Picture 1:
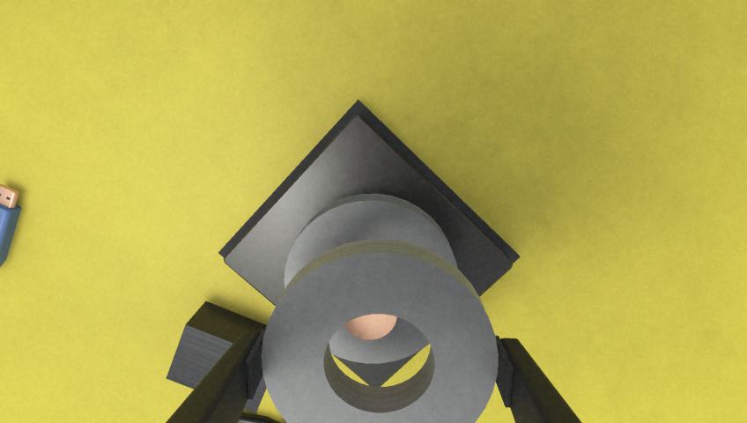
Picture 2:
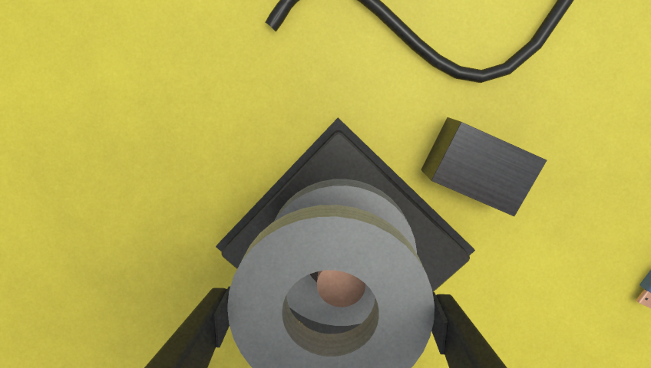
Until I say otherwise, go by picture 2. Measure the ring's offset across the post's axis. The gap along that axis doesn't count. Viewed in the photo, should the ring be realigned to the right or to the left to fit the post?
Right
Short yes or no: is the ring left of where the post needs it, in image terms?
Yes
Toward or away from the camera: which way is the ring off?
Toward the camera
